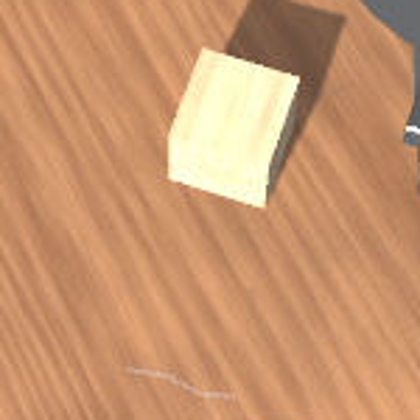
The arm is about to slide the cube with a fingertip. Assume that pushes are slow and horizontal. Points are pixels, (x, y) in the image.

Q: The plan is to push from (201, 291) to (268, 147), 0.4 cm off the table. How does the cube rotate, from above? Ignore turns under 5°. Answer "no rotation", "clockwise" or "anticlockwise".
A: anticlockwise
